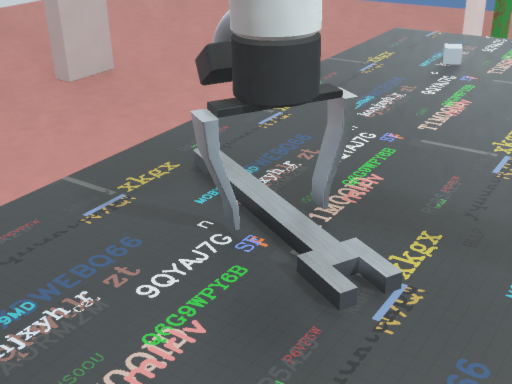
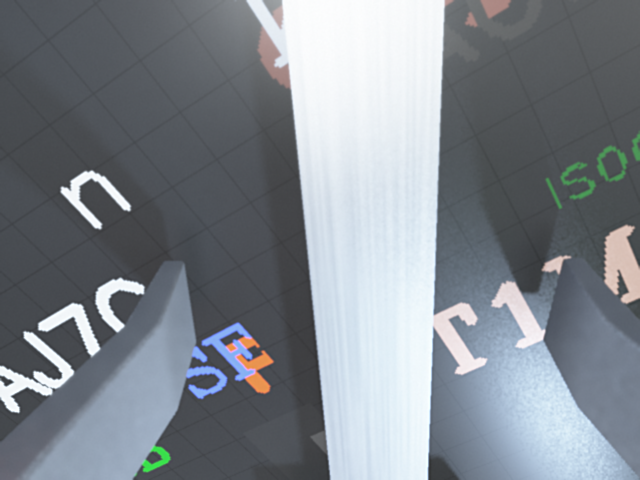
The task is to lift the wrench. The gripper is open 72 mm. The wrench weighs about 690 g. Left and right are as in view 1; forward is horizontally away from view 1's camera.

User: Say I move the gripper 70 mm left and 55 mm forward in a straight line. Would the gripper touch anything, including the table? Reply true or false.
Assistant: true
